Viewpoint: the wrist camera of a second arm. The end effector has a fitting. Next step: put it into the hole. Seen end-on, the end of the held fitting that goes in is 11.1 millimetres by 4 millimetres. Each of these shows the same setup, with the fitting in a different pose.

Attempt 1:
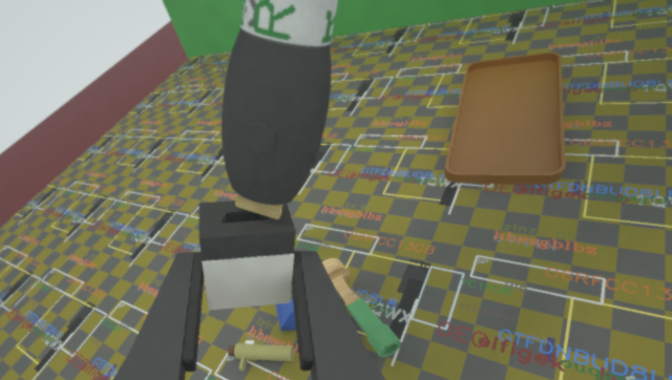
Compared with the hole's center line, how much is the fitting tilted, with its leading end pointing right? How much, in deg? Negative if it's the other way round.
-6

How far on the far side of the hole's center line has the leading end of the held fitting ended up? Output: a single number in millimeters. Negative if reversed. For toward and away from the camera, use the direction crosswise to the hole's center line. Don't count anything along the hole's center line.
1.8

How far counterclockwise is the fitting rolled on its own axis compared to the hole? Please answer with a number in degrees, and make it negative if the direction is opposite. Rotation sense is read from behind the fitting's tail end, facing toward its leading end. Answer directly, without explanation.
-26
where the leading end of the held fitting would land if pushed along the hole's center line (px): [259, 211]

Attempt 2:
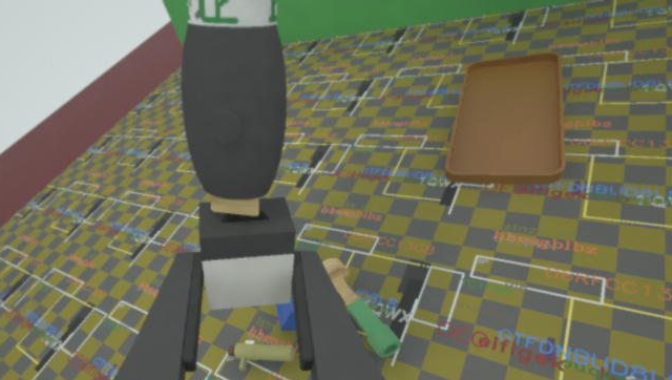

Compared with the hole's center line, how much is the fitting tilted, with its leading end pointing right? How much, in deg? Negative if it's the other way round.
-1

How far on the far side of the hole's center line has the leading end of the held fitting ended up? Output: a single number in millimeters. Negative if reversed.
0.2

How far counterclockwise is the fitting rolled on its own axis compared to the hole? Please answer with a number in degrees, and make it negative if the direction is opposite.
-16
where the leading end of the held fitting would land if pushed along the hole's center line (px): [236, 216]

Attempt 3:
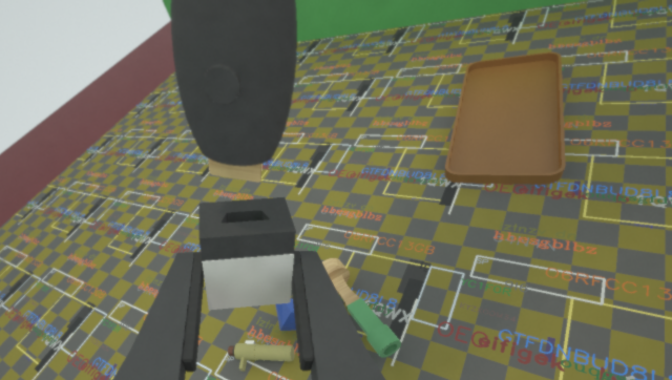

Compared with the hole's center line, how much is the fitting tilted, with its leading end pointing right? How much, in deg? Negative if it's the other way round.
-1

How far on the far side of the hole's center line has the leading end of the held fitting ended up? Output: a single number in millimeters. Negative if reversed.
-1.4

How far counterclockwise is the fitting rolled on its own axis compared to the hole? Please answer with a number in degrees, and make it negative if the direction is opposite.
-20
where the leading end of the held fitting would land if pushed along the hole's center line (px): [239, 219]

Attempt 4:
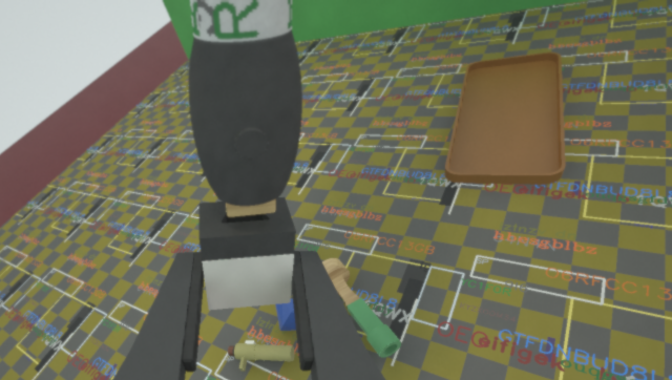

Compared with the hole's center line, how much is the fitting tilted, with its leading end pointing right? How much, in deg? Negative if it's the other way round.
1

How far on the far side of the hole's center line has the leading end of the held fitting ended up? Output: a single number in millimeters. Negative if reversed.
-0.4

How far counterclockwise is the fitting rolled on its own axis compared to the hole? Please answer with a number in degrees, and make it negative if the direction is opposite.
0
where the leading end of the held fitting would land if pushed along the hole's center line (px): [250, 217]

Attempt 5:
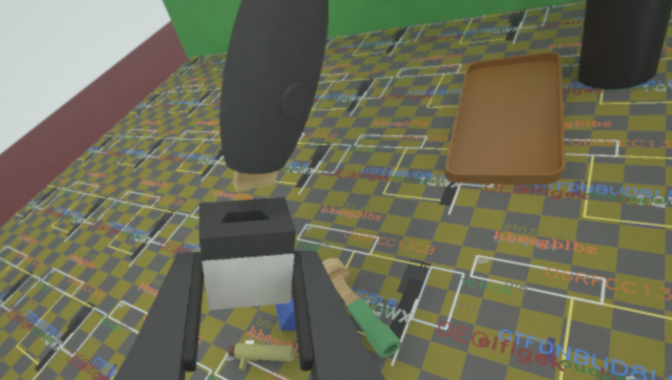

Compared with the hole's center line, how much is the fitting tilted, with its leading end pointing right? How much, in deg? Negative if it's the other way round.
-11

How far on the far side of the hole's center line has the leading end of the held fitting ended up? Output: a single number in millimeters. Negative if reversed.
3.5

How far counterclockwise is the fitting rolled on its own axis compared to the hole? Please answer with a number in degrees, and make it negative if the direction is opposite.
28
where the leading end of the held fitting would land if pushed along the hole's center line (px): [251, 207]

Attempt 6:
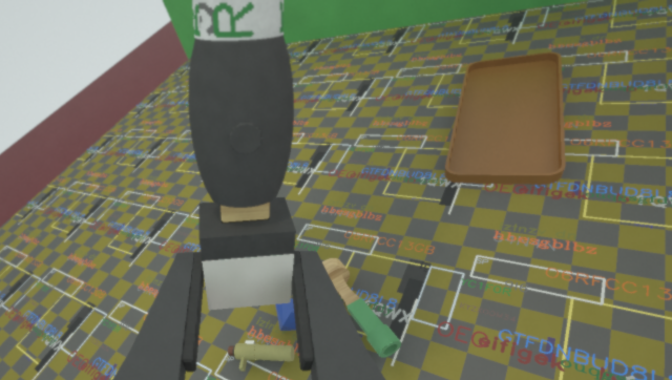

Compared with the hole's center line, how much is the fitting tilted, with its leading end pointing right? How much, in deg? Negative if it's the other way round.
0

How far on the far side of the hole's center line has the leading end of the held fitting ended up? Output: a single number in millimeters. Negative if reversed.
0.0

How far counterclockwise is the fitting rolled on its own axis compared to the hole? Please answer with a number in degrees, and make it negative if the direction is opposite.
0
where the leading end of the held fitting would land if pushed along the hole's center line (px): [244, 216]

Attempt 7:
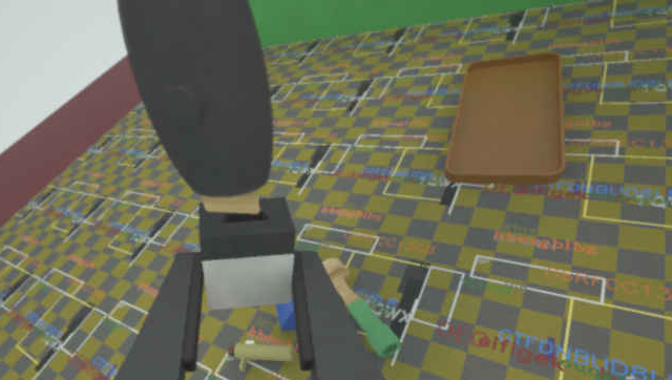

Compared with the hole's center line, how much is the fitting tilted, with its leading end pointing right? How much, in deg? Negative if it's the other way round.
10

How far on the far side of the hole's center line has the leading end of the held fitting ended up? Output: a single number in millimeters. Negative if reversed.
-12.5

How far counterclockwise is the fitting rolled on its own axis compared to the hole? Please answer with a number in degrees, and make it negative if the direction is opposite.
-25
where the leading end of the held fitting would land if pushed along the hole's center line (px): [237, 250]

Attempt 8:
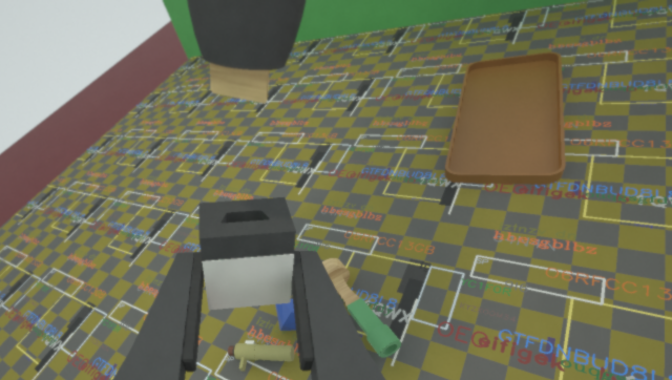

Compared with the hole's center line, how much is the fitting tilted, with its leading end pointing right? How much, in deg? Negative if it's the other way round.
-3

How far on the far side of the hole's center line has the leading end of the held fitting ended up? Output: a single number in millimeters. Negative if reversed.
-2.1

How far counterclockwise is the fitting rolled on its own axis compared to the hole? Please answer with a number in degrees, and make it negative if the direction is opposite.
-32
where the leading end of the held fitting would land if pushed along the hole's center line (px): [245, 221]
